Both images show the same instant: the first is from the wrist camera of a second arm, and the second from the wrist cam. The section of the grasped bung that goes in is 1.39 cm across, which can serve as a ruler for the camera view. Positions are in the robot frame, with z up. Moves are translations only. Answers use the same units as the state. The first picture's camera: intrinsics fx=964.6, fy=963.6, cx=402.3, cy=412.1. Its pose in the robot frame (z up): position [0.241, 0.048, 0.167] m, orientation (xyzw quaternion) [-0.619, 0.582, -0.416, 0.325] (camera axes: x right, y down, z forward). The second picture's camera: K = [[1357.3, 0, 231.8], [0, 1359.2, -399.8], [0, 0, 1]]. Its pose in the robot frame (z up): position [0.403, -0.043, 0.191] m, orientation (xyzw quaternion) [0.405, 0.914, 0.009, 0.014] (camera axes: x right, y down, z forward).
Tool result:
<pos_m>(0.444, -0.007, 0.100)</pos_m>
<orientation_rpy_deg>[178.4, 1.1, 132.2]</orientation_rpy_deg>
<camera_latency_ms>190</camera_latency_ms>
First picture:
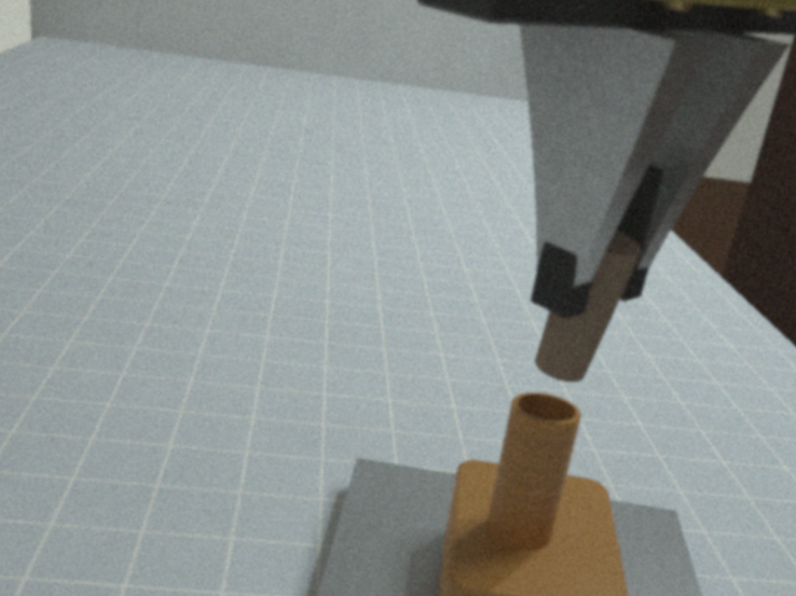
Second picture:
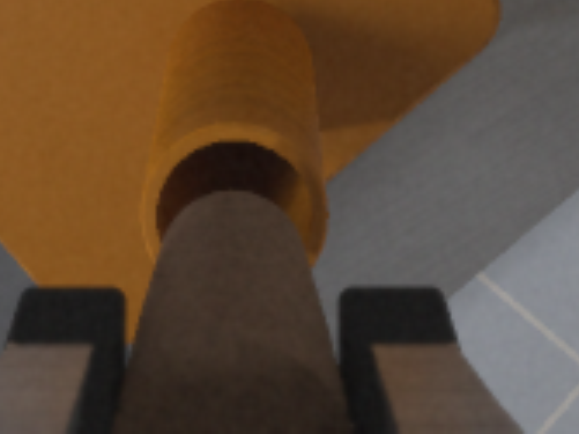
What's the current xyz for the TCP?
(0.444, -0.007, 0.100)
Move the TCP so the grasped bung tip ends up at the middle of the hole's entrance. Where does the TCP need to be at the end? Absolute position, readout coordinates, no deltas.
(0.445, -0.006, 0.089)
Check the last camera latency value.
190 ms
